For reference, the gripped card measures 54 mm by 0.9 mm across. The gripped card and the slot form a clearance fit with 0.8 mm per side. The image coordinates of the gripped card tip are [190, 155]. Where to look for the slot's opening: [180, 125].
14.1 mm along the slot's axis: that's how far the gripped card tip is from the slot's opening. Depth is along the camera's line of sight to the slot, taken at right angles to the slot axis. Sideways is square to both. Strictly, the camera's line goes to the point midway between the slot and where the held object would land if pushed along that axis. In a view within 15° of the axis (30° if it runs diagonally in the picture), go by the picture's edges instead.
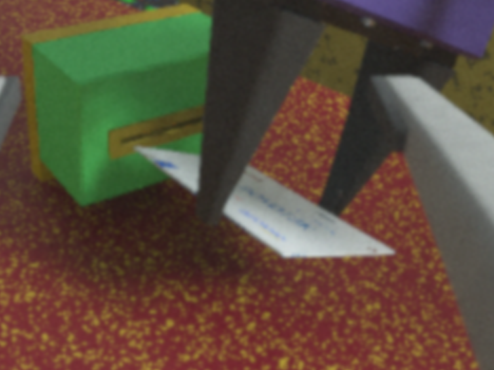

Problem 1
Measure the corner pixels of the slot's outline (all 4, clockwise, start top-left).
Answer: [121, 140], [234, 107], [234, 112], [121, 145]
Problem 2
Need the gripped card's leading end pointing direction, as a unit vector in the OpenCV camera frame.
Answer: [-0.55, -0.24, 0.80]
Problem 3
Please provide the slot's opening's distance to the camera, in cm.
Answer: 28.1 cm
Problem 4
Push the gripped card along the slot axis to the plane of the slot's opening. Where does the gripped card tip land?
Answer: [171, 140]
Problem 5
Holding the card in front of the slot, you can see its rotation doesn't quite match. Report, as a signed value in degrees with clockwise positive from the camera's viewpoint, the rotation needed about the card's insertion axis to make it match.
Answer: -23 degrees
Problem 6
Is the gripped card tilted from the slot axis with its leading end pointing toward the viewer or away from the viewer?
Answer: Away
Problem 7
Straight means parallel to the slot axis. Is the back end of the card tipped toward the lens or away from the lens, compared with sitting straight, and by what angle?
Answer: Toward the lens, 5°
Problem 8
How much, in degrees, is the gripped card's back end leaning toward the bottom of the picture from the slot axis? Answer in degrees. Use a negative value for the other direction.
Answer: -3
